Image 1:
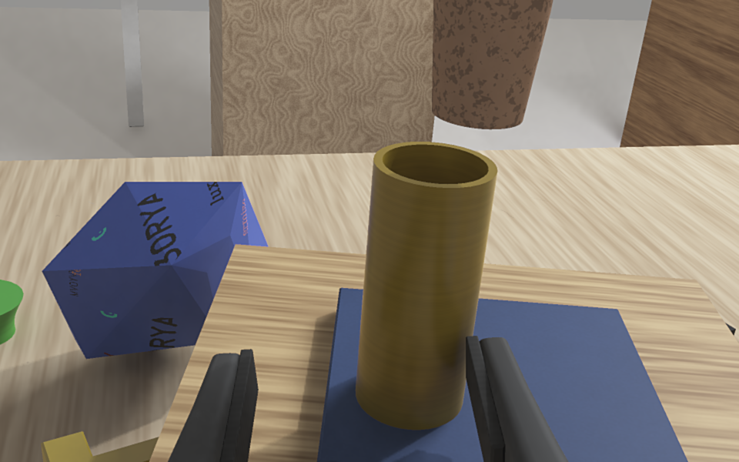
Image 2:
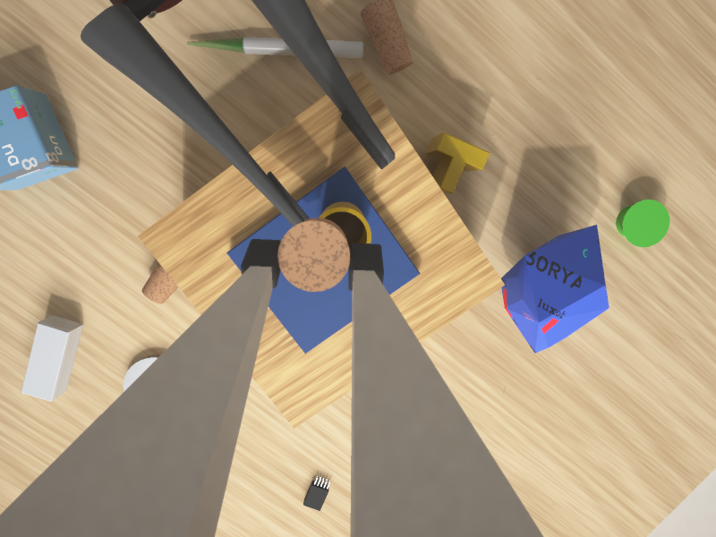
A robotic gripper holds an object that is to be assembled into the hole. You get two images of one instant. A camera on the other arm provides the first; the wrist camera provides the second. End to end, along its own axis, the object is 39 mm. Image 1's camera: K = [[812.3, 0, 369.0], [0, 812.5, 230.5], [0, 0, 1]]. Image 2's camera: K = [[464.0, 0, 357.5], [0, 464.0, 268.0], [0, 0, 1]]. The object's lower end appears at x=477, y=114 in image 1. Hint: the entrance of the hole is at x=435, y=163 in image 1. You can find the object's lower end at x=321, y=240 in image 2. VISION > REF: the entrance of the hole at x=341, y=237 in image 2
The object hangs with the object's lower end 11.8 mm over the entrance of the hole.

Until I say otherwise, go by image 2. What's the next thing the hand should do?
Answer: Move the object 7.7 mm to the right. Then slide it straight in.
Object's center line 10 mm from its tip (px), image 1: x=484, y=59
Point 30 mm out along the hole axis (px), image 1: x=453, y=4
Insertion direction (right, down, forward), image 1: [-0.07, 0.90, 0.44]
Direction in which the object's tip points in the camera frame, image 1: [-0.07, 0.90, 0.44]
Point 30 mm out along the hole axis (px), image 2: x=340, y=247
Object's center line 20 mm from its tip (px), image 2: x=317, y=247
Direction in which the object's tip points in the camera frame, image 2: [-0.03, -0.18, 0.98]
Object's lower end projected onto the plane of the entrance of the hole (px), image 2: x=322, y=236
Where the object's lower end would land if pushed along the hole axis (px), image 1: x=469, y=174

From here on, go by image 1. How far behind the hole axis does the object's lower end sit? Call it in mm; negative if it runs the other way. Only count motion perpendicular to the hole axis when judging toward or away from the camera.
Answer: -3.9

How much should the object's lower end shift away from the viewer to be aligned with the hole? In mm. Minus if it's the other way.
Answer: 3.9
